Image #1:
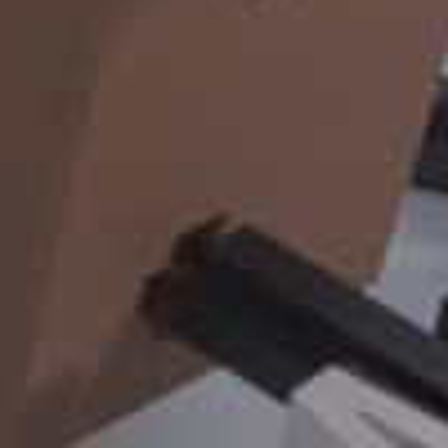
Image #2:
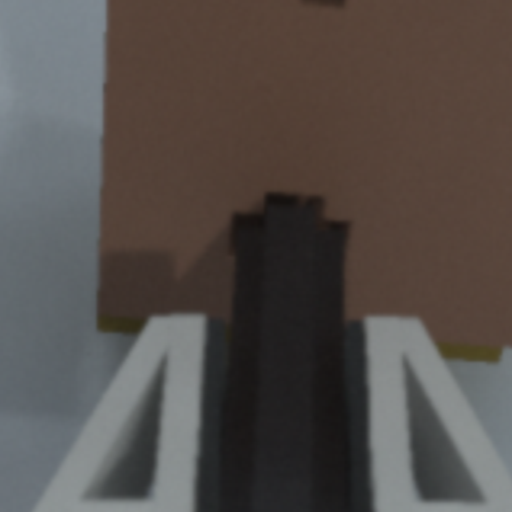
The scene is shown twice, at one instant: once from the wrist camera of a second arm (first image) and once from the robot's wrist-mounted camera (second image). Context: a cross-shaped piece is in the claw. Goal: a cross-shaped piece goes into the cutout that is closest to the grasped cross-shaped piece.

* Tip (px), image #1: (218,285)
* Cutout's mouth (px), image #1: (187,283)
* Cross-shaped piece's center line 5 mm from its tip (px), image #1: (276,320)
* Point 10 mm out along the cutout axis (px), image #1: (303,357)
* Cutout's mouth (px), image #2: (288,240)
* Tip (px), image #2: (290,247)
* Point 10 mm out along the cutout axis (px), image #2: (287,325)
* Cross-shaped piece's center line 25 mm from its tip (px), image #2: (283,478)
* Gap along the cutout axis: 2.3 mm
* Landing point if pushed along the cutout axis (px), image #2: (290,229)
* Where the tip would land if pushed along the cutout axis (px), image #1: (191,268)
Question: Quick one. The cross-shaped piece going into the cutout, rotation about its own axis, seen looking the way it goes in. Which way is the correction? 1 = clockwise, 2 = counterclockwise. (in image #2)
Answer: 1
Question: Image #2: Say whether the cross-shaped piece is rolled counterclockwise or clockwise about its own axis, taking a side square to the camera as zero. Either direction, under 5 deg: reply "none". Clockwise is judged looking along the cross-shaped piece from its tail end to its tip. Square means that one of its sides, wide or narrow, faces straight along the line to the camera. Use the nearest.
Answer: none
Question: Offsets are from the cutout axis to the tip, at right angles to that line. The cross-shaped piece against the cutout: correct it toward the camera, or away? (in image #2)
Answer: away
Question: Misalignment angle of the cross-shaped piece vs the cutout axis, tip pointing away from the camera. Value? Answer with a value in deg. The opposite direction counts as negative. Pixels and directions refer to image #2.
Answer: 1.7
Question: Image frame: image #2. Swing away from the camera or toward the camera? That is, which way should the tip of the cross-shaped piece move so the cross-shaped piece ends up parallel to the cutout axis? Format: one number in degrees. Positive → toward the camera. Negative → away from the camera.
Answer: 1.7
